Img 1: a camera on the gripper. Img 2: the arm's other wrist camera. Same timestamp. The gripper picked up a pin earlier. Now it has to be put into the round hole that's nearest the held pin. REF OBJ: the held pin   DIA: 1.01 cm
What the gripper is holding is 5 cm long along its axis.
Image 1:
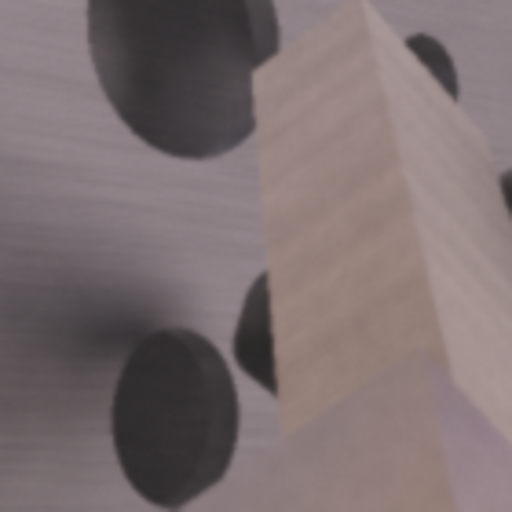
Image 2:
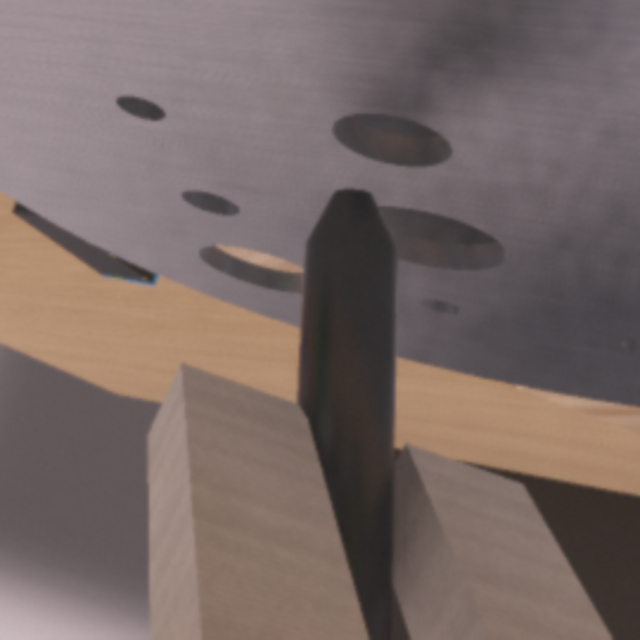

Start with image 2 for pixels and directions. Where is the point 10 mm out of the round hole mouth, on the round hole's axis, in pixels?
(372, 228)
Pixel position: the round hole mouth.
(391, 141)
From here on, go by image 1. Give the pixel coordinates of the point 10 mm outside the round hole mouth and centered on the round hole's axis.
(260, 419)
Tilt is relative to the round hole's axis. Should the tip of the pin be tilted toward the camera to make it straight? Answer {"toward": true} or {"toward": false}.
{"toward": true}
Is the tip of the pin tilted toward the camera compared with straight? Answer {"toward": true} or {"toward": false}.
{"toward": false}
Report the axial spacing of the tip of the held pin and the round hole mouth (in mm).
4.7
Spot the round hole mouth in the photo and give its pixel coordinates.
(177, 416)
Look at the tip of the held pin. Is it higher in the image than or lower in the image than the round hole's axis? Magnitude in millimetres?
4.9 mm higher
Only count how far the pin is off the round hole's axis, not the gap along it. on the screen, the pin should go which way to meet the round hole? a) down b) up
a
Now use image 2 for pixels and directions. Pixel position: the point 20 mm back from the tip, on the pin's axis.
(346, 381)
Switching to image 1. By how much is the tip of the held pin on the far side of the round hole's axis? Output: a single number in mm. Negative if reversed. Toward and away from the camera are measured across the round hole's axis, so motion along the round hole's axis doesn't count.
4.1
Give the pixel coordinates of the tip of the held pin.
(255, 348)
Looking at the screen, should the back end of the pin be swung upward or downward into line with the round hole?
downward
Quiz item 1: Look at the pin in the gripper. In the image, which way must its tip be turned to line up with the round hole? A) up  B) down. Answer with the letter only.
A
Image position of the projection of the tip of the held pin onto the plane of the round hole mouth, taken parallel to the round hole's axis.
(217, 348)
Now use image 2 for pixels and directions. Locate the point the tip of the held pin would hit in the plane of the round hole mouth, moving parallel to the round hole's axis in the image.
(361, 155)
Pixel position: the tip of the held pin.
(352, 193)
